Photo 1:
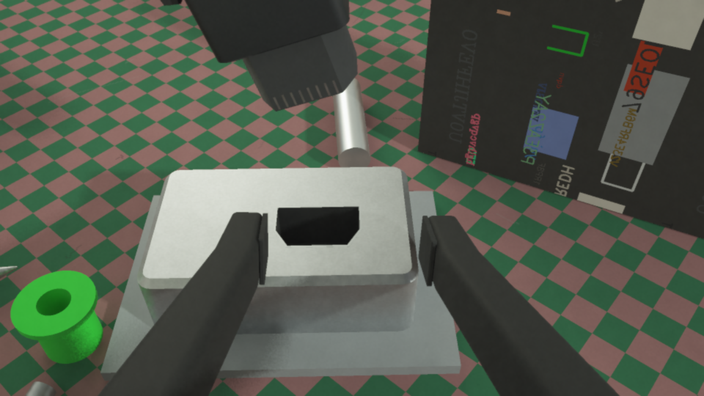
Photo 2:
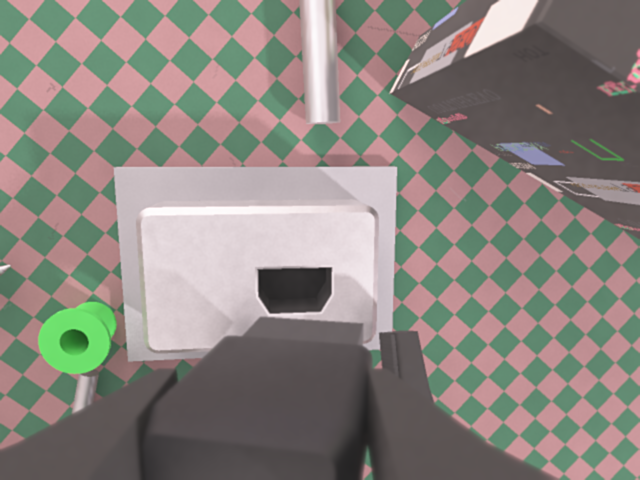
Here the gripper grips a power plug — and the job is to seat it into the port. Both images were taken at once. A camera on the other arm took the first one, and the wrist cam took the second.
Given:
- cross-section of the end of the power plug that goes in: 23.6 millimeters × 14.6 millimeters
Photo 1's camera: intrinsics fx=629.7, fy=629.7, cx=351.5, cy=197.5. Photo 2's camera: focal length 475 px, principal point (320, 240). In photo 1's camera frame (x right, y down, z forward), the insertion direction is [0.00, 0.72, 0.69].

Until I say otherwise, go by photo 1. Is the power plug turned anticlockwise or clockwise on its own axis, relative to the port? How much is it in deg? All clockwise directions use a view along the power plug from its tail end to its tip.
0°

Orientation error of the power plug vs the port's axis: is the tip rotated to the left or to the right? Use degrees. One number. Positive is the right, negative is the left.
18

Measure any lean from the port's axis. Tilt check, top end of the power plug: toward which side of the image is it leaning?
Left

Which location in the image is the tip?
(310, 84)

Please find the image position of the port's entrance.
(317, 225)

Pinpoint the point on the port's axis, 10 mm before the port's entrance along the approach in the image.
(316, 201)

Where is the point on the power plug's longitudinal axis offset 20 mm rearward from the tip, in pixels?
(277, 10)

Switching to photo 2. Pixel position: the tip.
(311, 349)

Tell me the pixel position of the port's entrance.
(295, 290)

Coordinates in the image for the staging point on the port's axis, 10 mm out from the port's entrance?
(297, 299)

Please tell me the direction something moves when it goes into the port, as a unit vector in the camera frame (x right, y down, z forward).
[-0.12, -0.18, 0.98]

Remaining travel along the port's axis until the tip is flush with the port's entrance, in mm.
48.5 mm

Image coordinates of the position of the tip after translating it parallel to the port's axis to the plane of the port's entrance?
(296, 290)

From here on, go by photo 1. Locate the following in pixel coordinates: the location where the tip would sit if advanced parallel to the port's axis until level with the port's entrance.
(318, 225)
